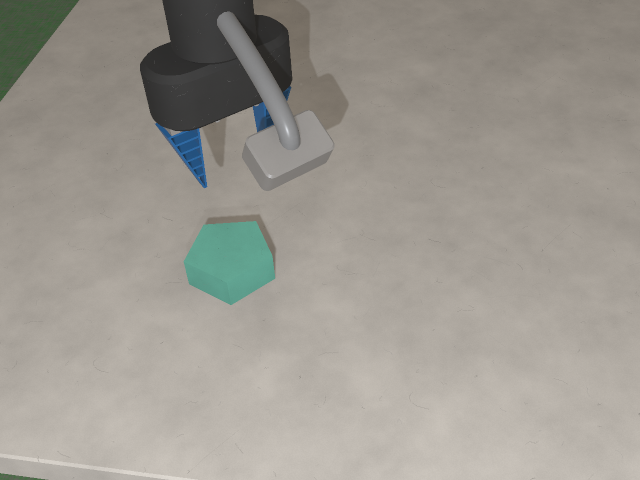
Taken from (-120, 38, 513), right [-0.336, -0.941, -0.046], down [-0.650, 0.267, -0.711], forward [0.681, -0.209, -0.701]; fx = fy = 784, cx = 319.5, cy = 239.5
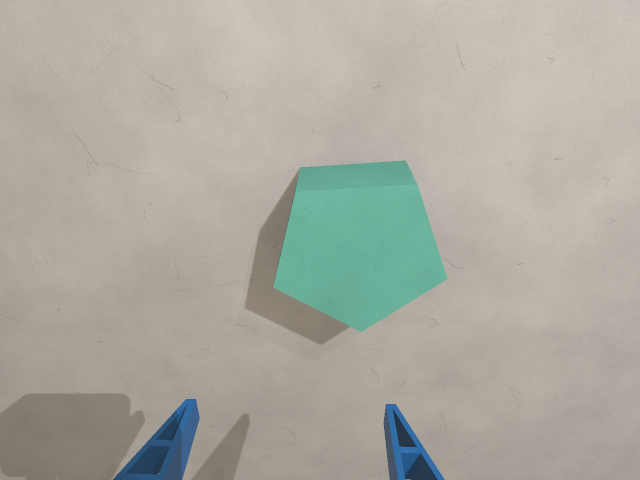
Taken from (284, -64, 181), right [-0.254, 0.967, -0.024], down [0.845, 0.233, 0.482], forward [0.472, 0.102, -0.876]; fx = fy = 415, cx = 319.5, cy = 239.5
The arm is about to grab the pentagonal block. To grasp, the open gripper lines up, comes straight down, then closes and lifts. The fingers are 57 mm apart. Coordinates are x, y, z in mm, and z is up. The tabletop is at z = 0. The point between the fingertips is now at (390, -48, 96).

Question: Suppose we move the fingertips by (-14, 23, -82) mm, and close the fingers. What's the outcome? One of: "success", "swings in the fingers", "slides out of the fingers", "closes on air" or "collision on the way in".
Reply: collision on the way in

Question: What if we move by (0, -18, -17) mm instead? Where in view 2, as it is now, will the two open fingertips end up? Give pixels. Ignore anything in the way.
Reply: (159, 355) and (327, 359)

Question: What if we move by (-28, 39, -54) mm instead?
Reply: (342, 268) and (486, 271)

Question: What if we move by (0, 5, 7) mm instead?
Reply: (206, 430) and (402, 435)
